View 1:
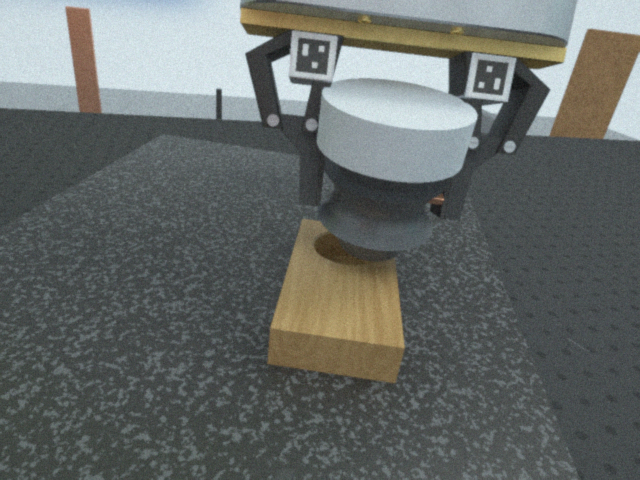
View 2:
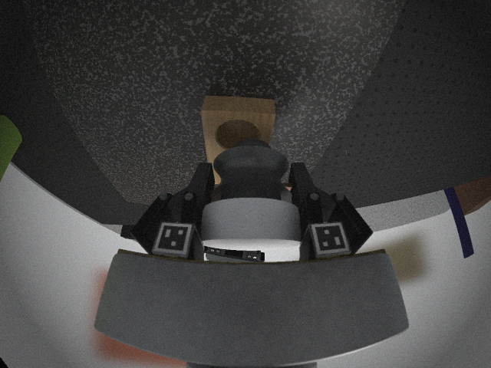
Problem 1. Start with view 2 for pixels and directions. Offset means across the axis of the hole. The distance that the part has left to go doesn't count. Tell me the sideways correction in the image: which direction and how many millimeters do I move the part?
Left, 9 mm
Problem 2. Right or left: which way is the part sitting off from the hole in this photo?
right
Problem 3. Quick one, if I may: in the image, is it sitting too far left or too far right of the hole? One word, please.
right
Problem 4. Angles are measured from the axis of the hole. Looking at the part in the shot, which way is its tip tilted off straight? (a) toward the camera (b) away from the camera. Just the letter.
a
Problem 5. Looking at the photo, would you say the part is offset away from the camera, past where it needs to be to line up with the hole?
Yes
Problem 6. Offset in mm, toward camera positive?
-6 mm
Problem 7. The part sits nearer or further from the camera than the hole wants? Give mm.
Further, 6 mm.
